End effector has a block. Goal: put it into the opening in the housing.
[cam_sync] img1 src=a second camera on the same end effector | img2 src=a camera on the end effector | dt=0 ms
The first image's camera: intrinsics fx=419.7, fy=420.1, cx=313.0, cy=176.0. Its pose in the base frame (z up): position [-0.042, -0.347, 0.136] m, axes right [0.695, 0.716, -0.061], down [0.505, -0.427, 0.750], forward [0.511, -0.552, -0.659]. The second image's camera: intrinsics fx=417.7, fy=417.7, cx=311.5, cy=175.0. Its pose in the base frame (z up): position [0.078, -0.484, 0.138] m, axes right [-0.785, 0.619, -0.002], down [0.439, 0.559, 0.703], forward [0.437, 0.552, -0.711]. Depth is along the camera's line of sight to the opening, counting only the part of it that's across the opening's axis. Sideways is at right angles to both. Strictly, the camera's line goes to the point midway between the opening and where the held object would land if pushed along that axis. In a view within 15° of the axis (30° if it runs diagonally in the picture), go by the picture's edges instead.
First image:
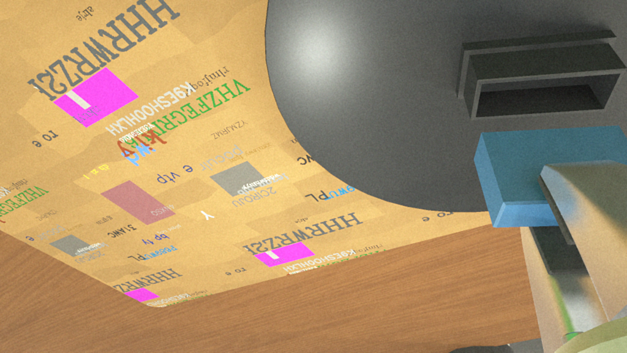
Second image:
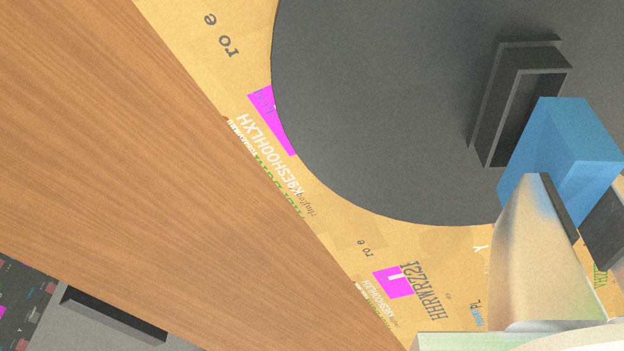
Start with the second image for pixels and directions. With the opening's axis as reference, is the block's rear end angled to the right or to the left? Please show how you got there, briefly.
Leading end at (534, 146)
10 mm back along its center line: (544, 167)
If it were straight, that would be at (546, 167)
The difference has a component of 1.7 px to the left
At about 3.47 px/mm, that's 1.7 / 3.47 = 0.5 mm
Its rear end leans asin(0.5 / 10) = 3° that way, so its leading end points to the right
Answer: Left
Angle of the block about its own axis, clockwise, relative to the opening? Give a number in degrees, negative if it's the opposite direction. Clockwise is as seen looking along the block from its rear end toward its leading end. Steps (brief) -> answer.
Across its leading end, its midline runs from (517, 146) to (552, 147)
Matched to the opening, that would run from (516, 146) to (552, 146)
So it's rolled about 2° clockwise
Answer: 2
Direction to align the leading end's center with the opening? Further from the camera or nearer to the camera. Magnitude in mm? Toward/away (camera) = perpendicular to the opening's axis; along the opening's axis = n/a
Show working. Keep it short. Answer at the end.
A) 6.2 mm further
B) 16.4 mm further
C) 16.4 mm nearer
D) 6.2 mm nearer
The second image: leading end at (534, 146), opening at (524, 124)
The first image: leading end at (541, 141), opening at (543, 96)
Let g be the gap along the axis, d the offset away from the second image's camera, and s the offset to the right in the second image
s ≈ -0.7 mm
In the second image it looks 8.2 mm out along the axis: 0.71 g + 0.71 d = 8.2
In the first image it looks -6.1 mm across the axis (right is positive): 0.99 d - 0.11 s = -6.1
Solving: g = 17.8 mm, d = -6.2 mm
Answer: A
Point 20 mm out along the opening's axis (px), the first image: (562, 135)
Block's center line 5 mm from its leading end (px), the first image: (546, 152)
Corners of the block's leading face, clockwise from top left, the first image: (482, 132), (614, 125), (598, 150), (475, 156)
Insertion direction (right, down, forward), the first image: [0.06, -0.75, 0.66]
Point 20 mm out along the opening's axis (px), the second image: (545, 160)
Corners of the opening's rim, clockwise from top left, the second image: (522, 74), (567, 72), (525, 166), (488, 167)
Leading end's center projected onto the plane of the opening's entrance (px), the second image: (516, 115)
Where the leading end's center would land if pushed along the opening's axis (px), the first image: (527, 107)
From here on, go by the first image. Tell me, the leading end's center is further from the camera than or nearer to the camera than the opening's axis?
Further
